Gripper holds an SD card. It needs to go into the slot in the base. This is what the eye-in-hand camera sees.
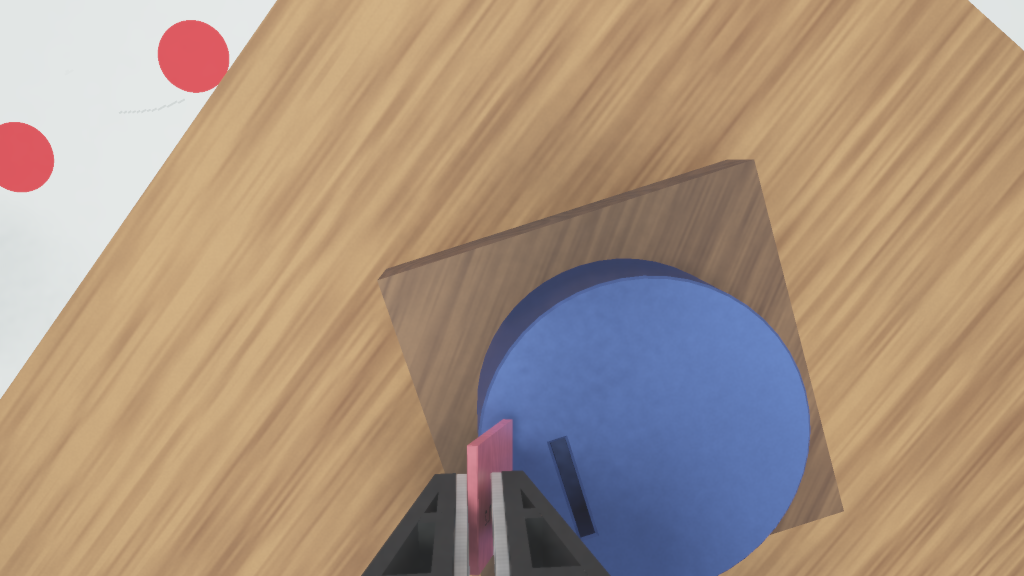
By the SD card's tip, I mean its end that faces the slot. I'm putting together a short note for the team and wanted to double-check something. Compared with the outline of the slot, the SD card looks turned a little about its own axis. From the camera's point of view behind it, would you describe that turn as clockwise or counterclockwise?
Clockwise

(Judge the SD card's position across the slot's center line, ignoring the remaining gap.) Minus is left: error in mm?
-14 mm

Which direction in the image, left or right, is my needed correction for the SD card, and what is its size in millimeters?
Right, 14 mm

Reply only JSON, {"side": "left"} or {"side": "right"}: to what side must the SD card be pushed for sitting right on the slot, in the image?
{"side": "right"}

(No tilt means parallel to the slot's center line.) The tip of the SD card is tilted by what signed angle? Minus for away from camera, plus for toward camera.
-13°

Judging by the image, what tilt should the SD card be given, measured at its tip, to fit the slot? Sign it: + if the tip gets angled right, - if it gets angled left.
-12°

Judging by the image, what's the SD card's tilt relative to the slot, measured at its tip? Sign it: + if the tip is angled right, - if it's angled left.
12°

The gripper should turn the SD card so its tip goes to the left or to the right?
So the tip goes to the left.

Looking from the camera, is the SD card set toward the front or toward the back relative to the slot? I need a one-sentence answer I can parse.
It is set toward the front.
